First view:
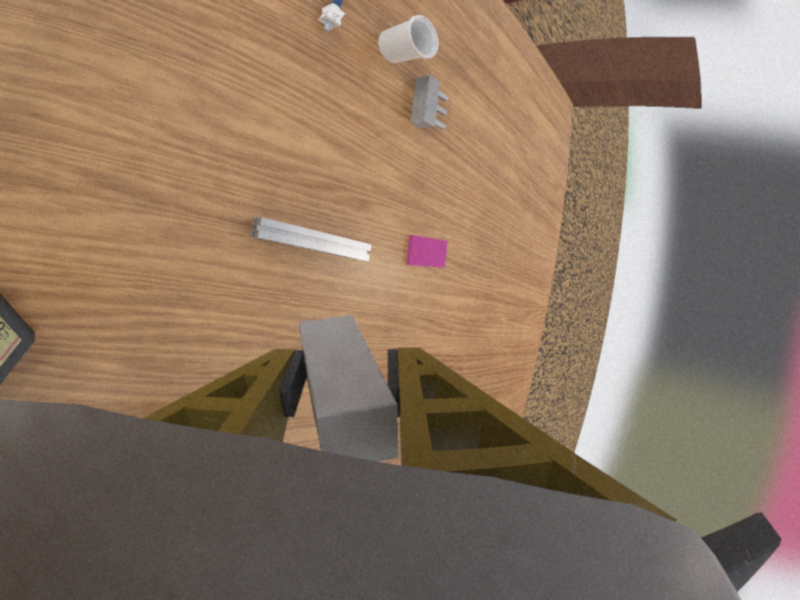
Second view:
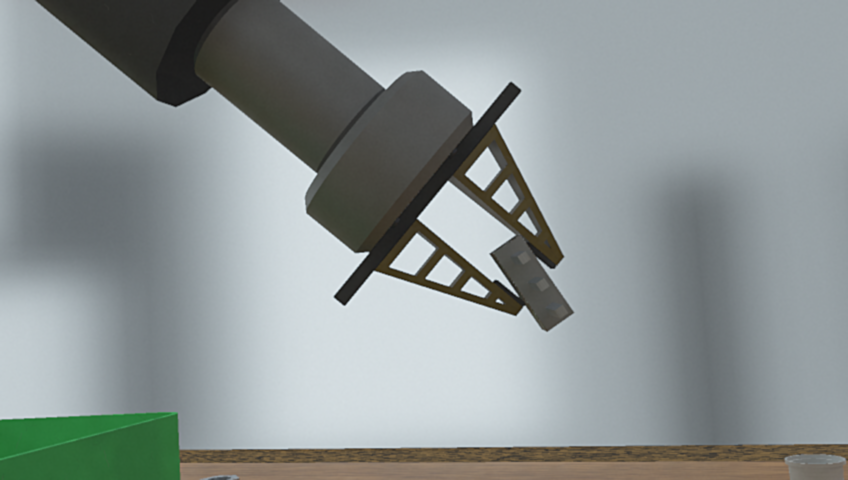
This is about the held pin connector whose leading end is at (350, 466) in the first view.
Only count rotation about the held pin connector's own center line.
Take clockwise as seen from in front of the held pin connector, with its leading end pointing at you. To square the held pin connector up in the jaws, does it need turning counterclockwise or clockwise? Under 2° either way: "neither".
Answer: Counterclockwise
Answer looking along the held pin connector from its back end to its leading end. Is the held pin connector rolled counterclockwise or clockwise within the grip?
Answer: Counterclockwise
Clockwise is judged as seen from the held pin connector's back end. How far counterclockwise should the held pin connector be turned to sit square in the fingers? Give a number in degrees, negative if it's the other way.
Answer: -15.7
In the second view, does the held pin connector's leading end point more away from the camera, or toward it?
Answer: Toward
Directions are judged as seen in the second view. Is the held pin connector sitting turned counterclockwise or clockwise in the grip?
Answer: Clockwise
